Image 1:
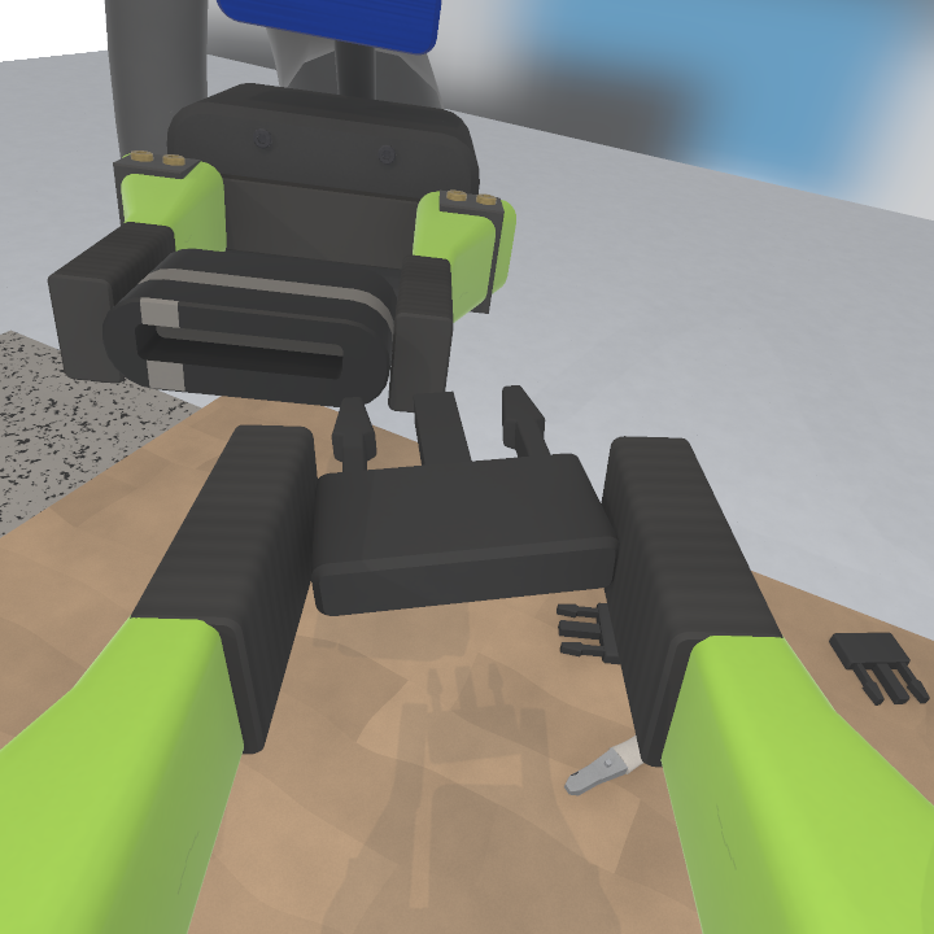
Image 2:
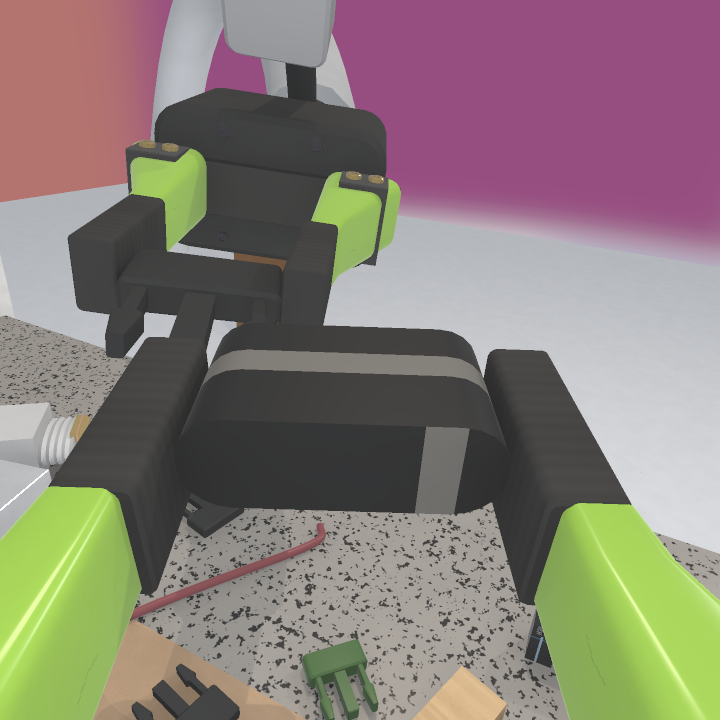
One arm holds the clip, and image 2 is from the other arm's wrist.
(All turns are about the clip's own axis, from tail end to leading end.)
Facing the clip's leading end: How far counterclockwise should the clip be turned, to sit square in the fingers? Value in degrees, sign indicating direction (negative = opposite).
2

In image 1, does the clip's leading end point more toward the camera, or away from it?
away
